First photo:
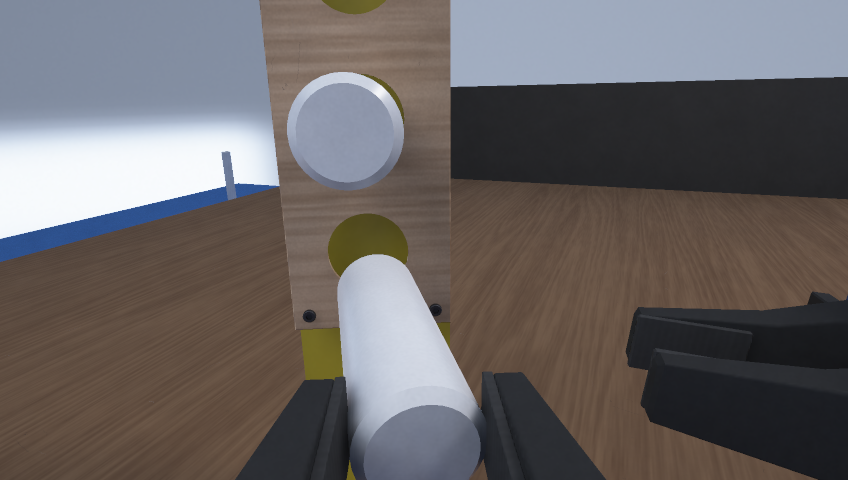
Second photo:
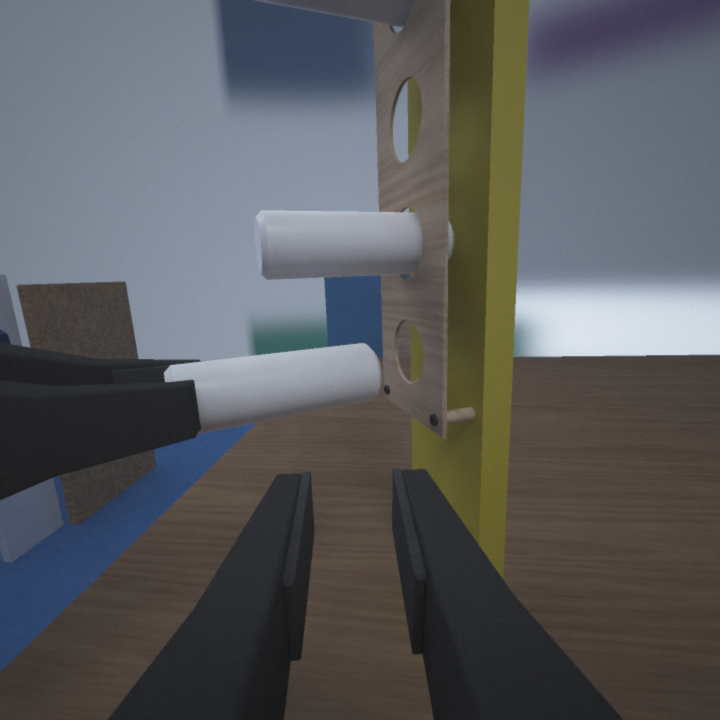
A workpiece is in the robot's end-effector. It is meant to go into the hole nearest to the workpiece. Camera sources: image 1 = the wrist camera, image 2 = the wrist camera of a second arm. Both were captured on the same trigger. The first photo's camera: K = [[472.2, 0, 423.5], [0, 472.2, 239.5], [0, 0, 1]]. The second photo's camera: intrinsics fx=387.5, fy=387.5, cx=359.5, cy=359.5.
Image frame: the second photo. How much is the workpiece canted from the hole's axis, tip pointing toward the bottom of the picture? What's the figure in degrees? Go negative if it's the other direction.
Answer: -1

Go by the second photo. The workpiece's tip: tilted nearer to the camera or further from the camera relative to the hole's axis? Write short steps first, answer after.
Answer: If it were straight, the workpiece would be seen about 70° from end-on
It's seen about 63° from end-on
Its tail end leans 70 - 63 = 7° nearer to the camera, so its tip points further from the camera
Answer: further

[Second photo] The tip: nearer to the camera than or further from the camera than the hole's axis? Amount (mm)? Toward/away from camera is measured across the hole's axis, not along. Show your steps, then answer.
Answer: The second photo: tip at (369, 371), hole at (407, 352)
The first photo: tip at (375, 288), hole at (368, 252)
Let g be the gap along the axis, d the offset away from the second photo's camera, and s the offset downward in the second photo
s ≈ 5.9 mm
In the second photo it looks 15.5 mm out along the axis: 0.9 g + 0.43 d - 0.01 s = 15.5
In the first photo it looks 3.5 mm across the axis (right is positive): -0.92 d + 0.4 s = 3.5
Solving: g = 17.9 mm, d = -1.2 mm
Answer: 1.2 mm nearer

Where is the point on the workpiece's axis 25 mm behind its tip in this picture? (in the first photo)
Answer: (386, 325)

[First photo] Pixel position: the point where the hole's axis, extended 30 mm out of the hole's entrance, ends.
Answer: (363, 287)

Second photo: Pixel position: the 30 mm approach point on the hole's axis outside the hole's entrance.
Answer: (337, 360)

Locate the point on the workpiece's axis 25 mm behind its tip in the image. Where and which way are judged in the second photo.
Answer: (309, 380)

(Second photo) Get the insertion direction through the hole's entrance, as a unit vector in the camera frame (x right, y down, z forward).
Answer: [0.94, -0.11, 0.32]

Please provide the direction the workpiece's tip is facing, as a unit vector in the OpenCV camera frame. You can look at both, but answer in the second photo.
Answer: [0.89, -0.12, 0.44]

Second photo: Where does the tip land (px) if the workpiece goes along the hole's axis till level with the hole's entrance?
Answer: (410, 366)

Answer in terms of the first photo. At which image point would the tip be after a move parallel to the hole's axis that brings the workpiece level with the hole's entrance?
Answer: (376, 267)
